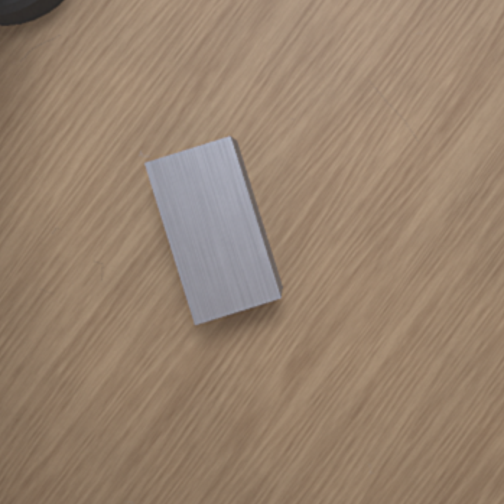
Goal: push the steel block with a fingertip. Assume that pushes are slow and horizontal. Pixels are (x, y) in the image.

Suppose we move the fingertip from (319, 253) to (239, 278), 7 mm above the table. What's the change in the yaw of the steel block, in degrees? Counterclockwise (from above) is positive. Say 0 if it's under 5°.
-33
